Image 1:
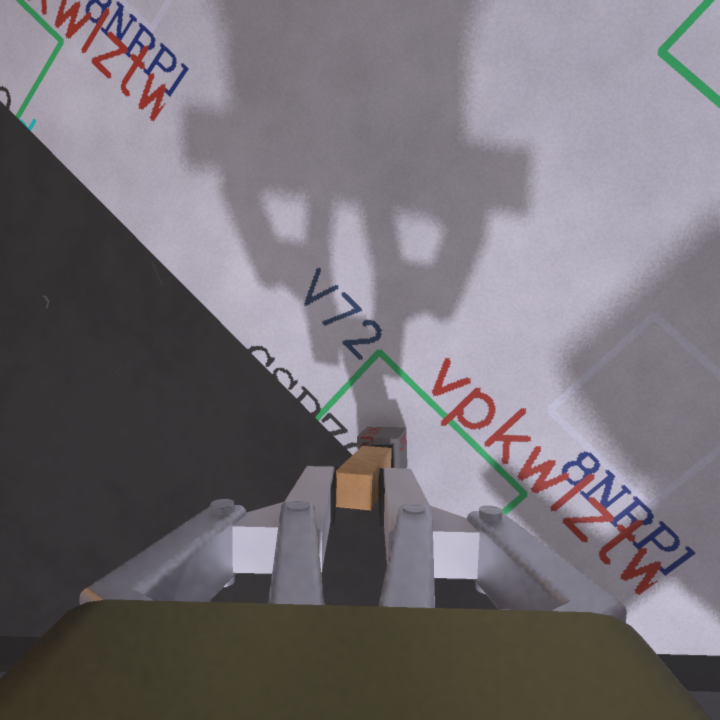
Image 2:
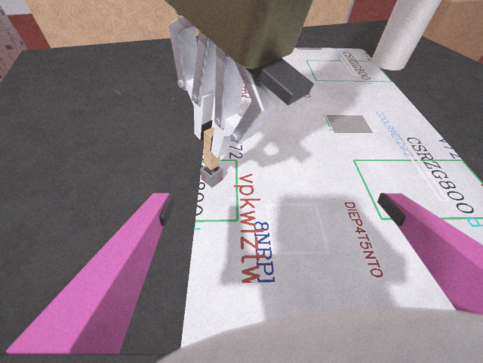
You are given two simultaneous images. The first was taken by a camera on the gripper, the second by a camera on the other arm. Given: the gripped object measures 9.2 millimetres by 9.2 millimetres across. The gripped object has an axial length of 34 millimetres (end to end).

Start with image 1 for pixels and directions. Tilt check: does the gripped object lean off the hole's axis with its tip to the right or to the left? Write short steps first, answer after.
Tip at (376, 461)
30 mm back along its center line: (356, 486)
If it were straight, that would be at (351, 494)
The difference has a component of 5.3 px to the right
At about 3.77 px/mm, that's 5.3 / 3.77 = 1.4 mm
Its tail end leans asin(1.4 / 30) = 3° that way, so its tip points to the left
Answer: left
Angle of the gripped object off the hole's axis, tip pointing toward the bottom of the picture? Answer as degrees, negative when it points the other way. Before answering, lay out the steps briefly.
Tip at (376, 461)
30 mm back along its center line: (356, 486)
If it were straight, that would be at (351, 494)
The difference has a component of 8.4 px toward the top of the picture
At about 3.73 px/mm, that's 8.4 / 3.73 = 2.3 mm
Its tail end leans asin(2.3 / 30) = 4° that way, so its tip points toward the bottom of the picture
Answer: 4
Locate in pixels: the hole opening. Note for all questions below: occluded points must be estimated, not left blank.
(378, 458)
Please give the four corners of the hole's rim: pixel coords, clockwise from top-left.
(362, 443), (392, 443), (393, 473), (364, 472)
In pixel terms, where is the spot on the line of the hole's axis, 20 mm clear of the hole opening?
(363, 477)
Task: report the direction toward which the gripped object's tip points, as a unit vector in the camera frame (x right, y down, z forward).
[0.20, -0.06, 0.98]
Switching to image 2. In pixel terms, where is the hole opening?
(211, 168)
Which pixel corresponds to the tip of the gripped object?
(211, 164)
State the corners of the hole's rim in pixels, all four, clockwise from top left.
(203, 168), (211, 162), (219, 168), (210, 174)
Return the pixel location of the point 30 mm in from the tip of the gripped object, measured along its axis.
(212, 136)
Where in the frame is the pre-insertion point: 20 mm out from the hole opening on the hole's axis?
(209, 151)
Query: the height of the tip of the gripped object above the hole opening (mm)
4.7 mm
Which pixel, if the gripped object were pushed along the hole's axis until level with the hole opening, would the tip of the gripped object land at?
(212, 168)
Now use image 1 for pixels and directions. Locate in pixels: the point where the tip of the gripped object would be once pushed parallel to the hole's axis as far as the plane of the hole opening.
(379, 457)
